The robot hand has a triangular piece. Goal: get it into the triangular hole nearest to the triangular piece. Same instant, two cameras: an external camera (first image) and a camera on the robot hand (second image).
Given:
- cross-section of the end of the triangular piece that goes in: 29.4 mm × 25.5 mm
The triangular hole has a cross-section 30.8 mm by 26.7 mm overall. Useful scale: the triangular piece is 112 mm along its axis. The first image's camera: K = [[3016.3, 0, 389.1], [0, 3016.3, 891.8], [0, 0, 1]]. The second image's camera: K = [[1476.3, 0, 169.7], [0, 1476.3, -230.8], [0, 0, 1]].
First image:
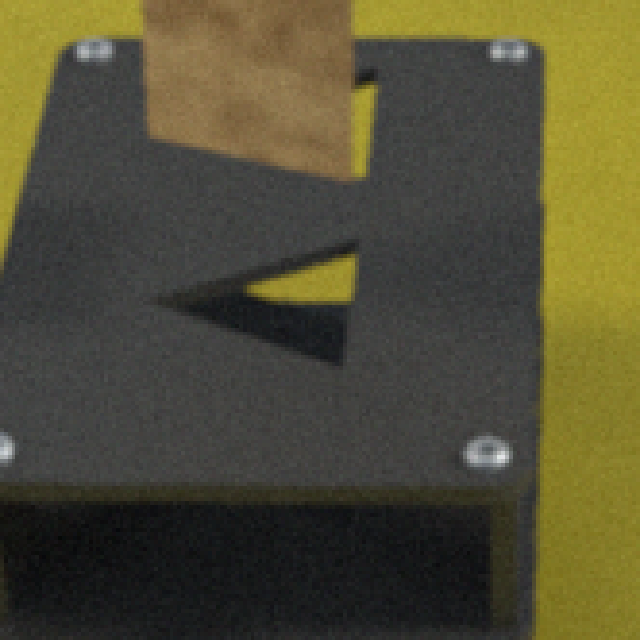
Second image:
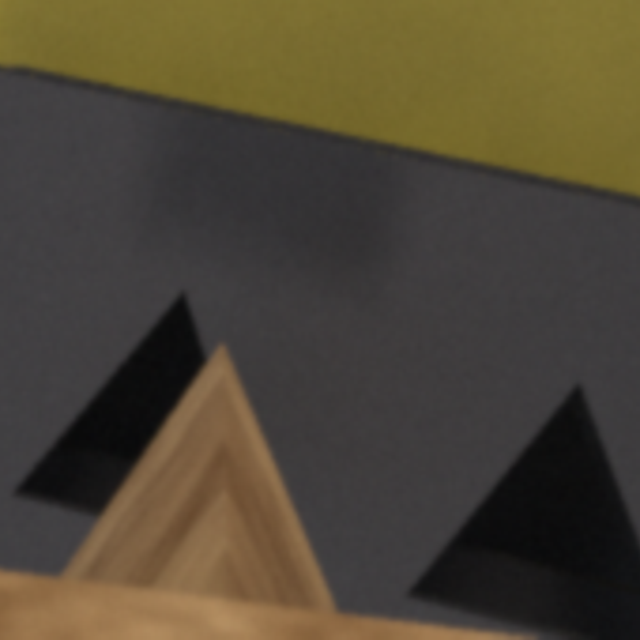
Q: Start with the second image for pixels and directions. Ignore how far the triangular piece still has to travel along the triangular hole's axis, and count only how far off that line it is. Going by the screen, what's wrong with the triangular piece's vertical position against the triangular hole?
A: It's low
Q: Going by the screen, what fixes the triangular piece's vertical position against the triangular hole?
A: Bring it higher
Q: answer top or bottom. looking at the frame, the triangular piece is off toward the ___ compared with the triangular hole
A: bottom
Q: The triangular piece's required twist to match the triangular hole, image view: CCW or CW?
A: CW
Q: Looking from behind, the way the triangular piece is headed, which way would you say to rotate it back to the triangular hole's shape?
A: Clockwise.
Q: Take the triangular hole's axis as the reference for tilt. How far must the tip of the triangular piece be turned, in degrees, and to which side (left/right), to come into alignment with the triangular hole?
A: 5 degrees, right
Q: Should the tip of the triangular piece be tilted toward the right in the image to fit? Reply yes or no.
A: yes
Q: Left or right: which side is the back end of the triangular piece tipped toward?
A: Right
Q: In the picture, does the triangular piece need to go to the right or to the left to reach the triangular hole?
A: It needs to go to the left.
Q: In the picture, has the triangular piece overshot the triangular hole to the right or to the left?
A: It has overshot to the right.
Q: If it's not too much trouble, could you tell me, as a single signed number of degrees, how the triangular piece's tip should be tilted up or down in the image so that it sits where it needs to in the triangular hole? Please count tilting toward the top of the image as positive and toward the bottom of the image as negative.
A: -2°
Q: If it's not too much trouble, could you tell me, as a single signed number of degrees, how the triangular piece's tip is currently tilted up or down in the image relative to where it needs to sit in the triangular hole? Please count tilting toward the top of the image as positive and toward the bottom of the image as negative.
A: +2°
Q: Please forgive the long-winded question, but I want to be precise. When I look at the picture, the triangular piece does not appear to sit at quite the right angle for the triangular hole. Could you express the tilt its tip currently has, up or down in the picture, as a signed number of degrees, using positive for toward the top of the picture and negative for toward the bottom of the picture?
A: +2°
